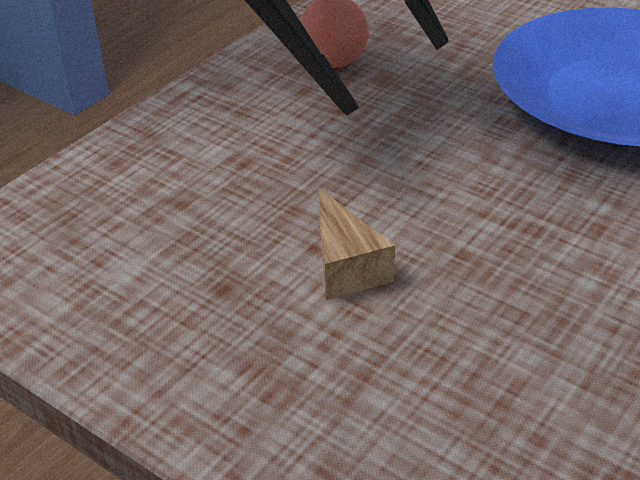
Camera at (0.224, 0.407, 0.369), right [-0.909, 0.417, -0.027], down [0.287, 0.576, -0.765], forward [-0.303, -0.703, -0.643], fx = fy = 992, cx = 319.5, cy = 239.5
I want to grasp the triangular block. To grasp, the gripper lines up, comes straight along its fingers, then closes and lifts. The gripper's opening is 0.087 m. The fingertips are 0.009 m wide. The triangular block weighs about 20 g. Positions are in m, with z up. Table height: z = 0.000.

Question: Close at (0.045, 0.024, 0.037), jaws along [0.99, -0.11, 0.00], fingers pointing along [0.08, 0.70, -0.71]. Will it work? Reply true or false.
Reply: false
